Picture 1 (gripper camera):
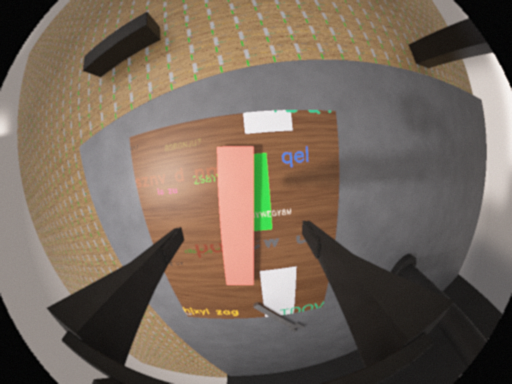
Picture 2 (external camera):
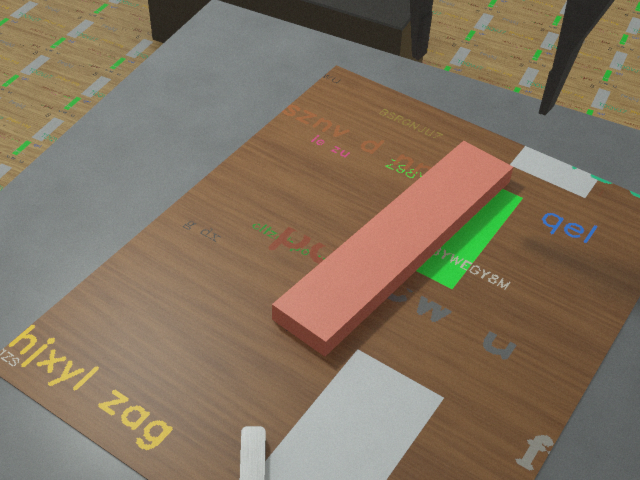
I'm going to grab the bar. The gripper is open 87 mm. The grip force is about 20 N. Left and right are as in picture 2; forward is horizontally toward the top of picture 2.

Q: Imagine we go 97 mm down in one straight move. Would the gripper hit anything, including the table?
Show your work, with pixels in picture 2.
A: Path of the gripper's tip: (480, 82) to (458, 193)
Height above the table: 120 mm to 23 mm
Nothing is in the way.
Answer: No.
